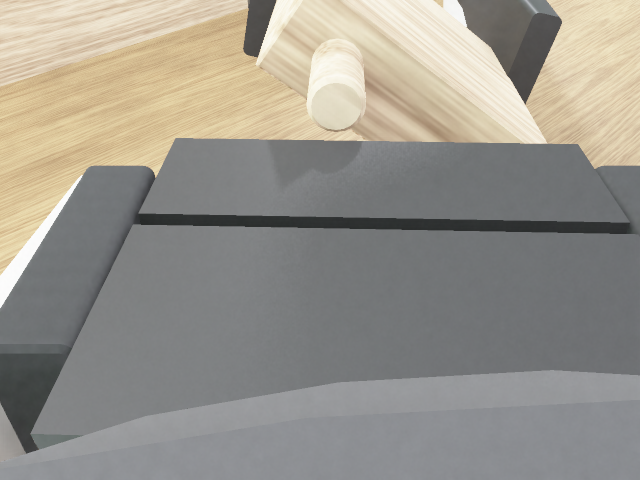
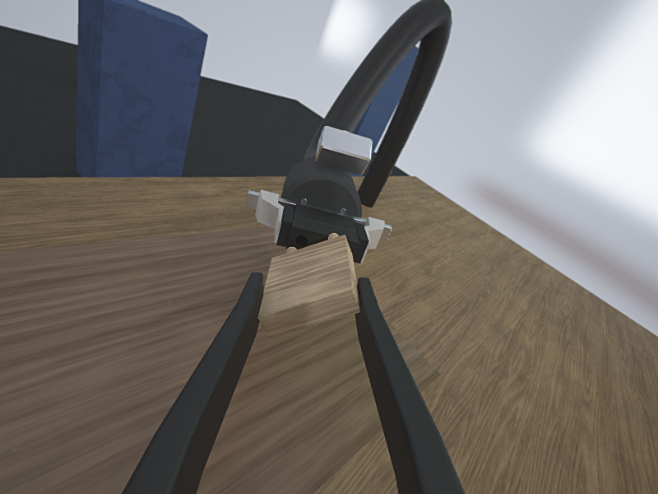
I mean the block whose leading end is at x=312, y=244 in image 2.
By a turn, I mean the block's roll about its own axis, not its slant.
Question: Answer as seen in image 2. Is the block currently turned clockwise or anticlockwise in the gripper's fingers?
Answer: Anticlockwise

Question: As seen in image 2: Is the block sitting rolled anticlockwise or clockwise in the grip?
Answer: Anticlockwise
